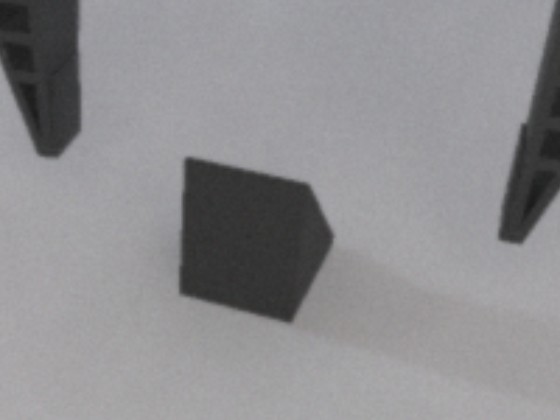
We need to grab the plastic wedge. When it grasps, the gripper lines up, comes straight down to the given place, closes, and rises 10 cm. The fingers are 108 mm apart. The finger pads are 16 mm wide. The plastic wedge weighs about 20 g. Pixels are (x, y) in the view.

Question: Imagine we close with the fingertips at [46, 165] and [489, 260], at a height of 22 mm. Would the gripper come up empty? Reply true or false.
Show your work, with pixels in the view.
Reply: Way in: clear.
The fingers overlap it by 15 mm from their tips.
Width at the pads: 28 mm
Once gripped, the pads press on it head-on.
Weight: about 20 g
Center of mass: [255, 235], 5 mm horizontally from the middle of where it's gripped
The pads can hold that.
Answer: false
